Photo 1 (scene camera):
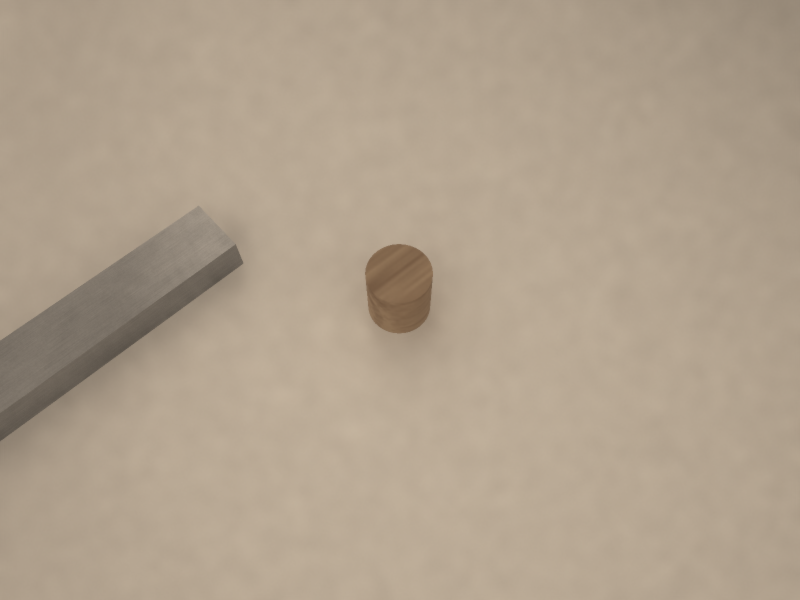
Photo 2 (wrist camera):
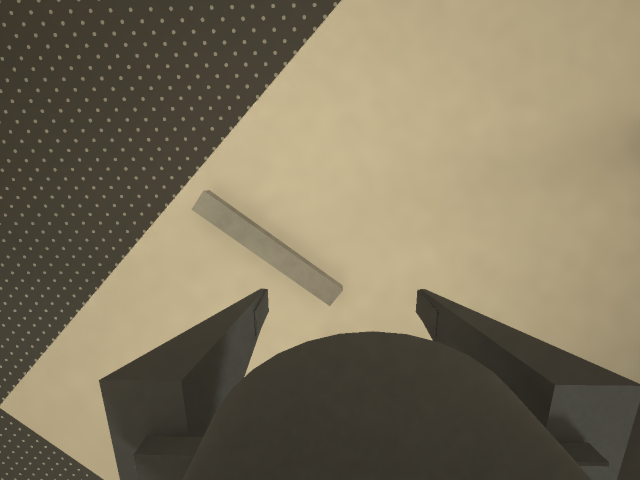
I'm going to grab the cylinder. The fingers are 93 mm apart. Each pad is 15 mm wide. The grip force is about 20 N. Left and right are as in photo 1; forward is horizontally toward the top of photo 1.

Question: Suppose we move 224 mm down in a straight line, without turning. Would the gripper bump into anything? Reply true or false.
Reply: true
